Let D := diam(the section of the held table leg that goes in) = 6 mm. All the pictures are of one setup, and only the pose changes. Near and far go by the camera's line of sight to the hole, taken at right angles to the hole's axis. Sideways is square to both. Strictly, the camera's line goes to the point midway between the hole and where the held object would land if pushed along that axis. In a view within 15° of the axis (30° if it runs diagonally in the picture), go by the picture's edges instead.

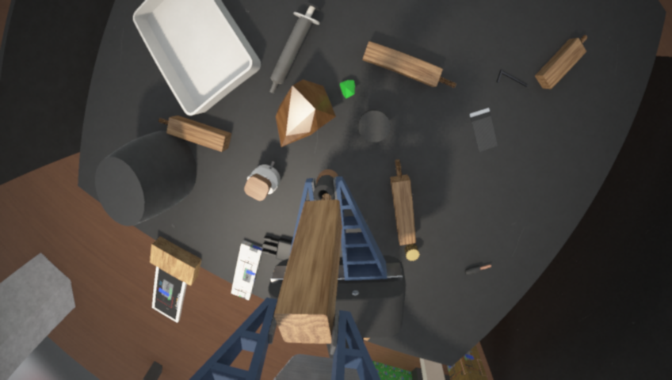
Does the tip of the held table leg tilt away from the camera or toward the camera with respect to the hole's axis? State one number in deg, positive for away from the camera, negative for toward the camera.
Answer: -7.5

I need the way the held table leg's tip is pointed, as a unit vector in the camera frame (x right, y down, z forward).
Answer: [0.06, -0.47, 0.88]

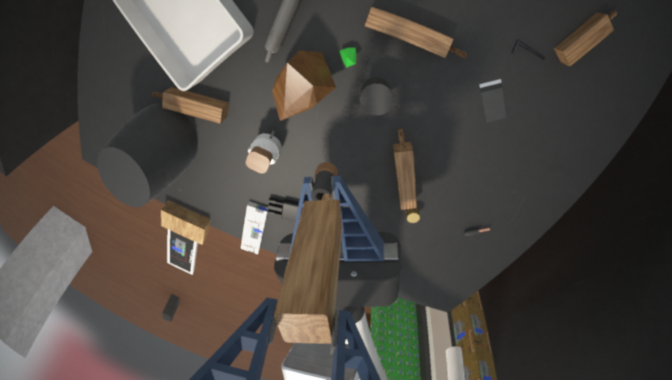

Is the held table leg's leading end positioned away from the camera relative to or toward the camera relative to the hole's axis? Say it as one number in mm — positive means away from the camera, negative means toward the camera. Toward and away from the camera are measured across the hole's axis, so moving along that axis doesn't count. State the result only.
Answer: -5

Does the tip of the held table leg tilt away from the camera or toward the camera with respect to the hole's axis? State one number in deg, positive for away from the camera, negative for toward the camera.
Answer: 8.3

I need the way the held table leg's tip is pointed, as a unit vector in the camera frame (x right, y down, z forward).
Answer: [0.06, -0.47, 0.88]

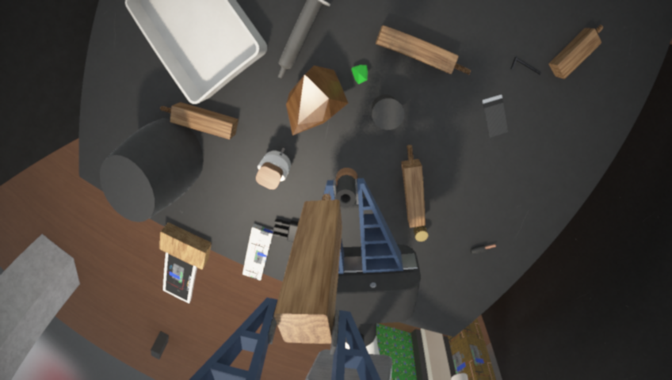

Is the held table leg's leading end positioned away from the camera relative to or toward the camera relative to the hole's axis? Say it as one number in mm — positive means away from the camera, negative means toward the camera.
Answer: -1

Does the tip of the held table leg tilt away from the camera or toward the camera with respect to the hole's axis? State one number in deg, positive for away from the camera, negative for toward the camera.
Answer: 0.0

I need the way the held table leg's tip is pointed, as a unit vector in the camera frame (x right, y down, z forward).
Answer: [0.06, -0.47, 0.88]

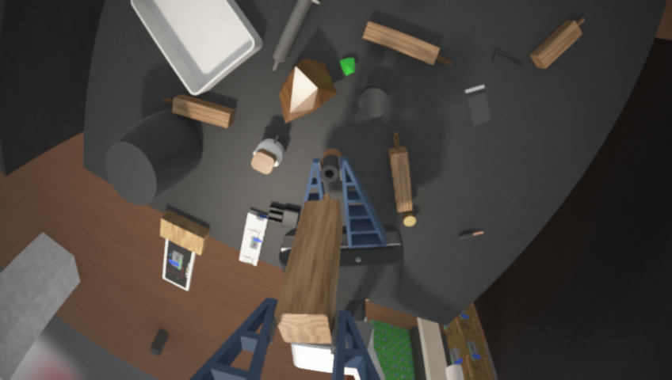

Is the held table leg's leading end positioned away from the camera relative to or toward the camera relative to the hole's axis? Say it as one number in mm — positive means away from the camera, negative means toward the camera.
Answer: 3

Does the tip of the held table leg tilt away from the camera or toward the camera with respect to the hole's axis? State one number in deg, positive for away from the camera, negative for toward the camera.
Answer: 0.0

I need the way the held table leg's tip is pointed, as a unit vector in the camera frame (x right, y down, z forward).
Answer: [0.06, -0.47, 0.88]

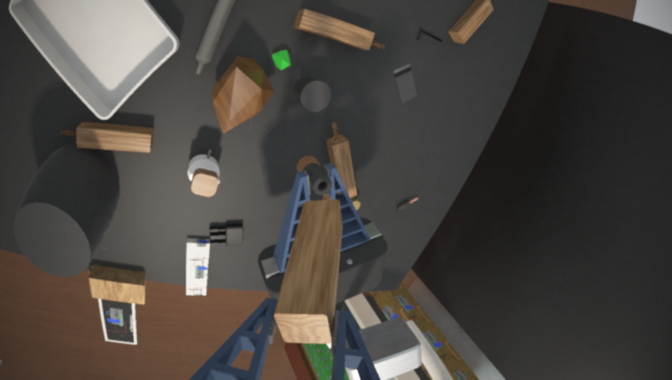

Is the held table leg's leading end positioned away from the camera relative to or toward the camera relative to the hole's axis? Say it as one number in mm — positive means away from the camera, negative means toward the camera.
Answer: 3

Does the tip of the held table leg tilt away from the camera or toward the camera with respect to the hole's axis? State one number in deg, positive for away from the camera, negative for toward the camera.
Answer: 18.1

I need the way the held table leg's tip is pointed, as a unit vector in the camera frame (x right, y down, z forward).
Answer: [0.06, -0.47, 0.88]

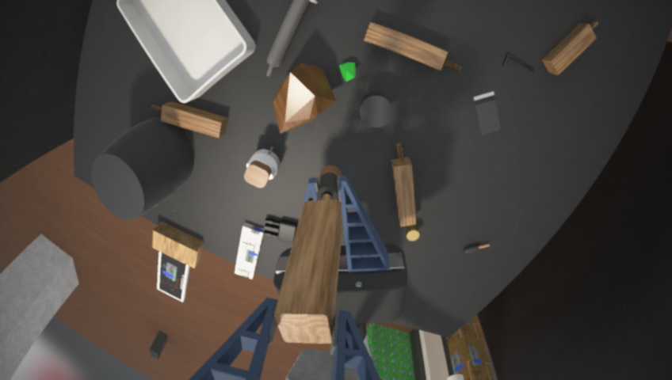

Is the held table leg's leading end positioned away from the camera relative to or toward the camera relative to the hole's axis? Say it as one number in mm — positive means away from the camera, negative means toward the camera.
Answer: 0

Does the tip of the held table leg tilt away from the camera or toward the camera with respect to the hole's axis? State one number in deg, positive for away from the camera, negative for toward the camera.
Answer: 0.0

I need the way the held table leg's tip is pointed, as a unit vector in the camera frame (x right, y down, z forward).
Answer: [0.06, -0.47, 0.88]

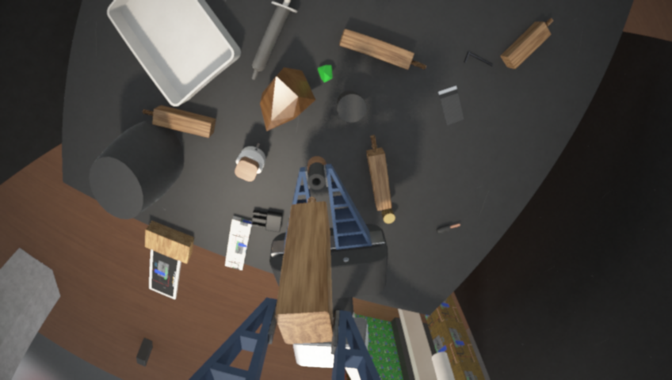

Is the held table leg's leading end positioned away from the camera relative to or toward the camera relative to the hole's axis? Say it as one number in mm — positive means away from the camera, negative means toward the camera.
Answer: -5

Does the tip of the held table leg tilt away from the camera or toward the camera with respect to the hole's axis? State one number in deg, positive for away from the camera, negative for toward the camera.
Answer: 2.3

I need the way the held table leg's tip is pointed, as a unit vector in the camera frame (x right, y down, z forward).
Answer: [-0.04, -0.45, 0.89]

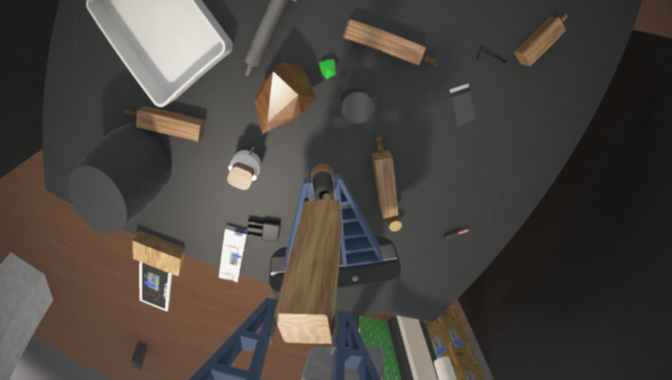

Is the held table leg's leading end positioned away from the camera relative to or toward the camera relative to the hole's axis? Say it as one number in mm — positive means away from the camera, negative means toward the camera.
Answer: -1

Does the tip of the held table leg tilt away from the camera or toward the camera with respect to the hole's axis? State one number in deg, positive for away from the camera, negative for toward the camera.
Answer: 1.8

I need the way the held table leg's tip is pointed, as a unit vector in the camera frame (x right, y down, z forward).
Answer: [0.06, -0.47, 0.88]
